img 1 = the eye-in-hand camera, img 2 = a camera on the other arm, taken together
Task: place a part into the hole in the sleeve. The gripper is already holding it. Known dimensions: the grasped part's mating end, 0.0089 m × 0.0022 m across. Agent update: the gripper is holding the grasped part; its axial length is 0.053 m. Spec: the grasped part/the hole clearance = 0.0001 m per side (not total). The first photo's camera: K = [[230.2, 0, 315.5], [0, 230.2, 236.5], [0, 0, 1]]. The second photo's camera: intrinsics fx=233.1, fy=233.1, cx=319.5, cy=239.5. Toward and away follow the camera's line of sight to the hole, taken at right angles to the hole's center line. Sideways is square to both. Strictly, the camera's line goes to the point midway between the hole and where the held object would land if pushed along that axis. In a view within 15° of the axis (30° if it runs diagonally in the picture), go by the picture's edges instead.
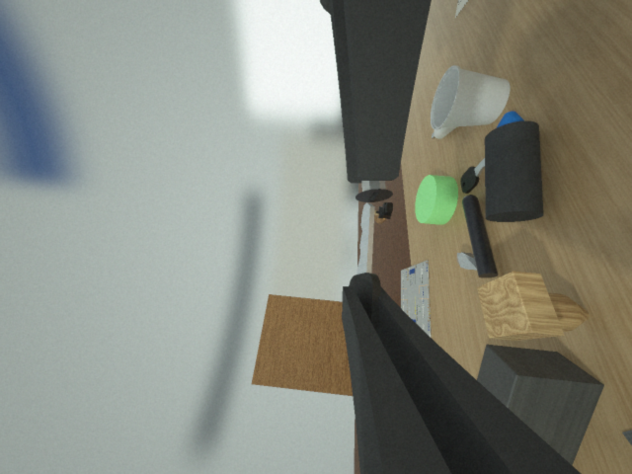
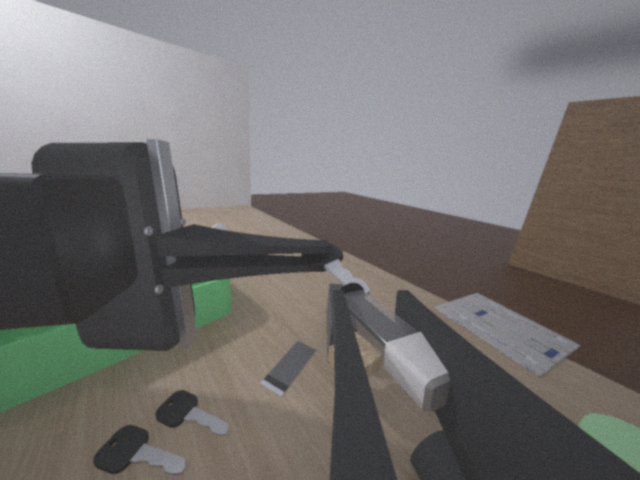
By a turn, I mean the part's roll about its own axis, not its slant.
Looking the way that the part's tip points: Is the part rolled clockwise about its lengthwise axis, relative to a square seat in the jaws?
Yes

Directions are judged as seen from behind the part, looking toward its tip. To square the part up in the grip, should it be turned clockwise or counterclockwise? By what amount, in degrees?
Counterclockwise, 15.1°
